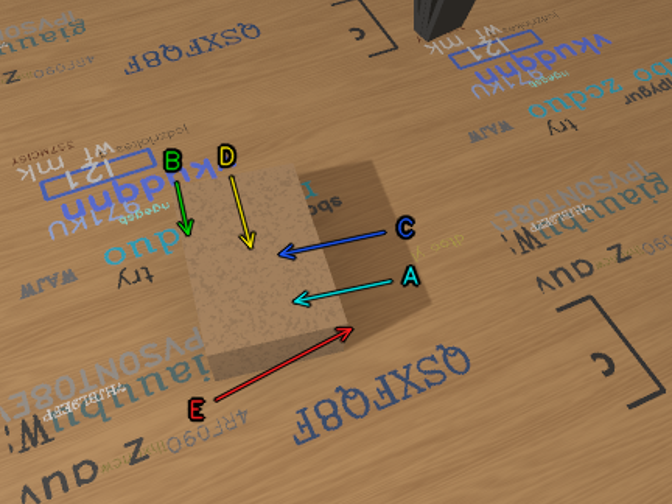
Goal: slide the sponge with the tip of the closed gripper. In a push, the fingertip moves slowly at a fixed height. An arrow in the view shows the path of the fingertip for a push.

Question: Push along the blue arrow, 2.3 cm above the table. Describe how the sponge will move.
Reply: It slides along with almost no turn.

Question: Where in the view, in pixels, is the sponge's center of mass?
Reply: (255, 267)

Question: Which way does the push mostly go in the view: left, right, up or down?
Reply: left

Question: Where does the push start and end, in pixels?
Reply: From (384, 232) to (280, 254)
